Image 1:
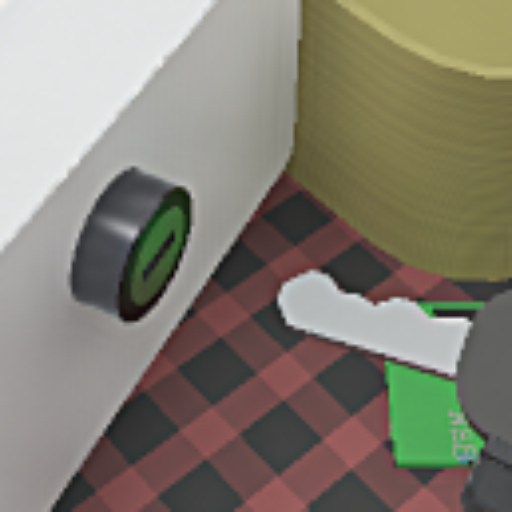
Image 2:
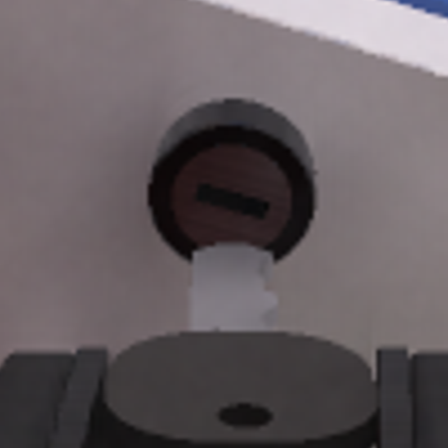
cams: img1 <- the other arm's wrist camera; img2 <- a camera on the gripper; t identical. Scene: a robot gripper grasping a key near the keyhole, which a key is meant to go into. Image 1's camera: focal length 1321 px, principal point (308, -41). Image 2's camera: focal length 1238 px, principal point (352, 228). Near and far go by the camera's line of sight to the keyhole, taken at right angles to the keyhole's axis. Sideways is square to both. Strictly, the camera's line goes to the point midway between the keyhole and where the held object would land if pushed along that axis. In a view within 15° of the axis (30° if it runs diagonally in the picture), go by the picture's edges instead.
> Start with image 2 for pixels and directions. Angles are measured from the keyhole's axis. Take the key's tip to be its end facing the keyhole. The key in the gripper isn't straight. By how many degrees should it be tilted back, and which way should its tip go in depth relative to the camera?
8°, tip toward the camera
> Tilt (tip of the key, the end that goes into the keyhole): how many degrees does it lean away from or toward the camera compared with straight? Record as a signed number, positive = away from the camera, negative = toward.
8°
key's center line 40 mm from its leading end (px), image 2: (243, 420)
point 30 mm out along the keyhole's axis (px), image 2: (220, 325)
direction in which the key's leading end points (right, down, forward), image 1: [-0.90, -0.16, 0.40]
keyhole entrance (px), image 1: (158, 255)
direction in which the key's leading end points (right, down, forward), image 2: [-0.11, -0.29, 0.95]
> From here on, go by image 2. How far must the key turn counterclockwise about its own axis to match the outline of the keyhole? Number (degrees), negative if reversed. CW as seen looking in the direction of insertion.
-15
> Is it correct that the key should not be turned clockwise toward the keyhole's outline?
No
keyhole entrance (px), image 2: (232, 201)
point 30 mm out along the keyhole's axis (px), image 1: (353, 338)
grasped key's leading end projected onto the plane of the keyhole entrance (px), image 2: (238, 180)
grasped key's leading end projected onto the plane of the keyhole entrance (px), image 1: (158, 242)
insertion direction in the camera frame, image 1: [-0.90, -0.30, 0.32]
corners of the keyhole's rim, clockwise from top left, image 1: (174, 228), (174, 239), (142, 283), (141, 272)
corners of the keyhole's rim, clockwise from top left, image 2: (199, 181), (270, 201), (264, 219), (193, 200)
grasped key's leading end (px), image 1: (282, 294)
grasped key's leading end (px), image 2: (232, 252)
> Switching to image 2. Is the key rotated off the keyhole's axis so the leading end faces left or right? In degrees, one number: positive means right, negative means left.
-3
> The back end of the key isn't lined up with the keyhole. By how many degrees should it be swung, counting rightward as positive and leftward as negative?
-3°
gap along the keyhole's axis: 19 mm
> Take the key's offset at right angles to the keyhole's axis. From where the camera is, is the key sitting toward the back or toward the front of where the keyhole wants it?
front
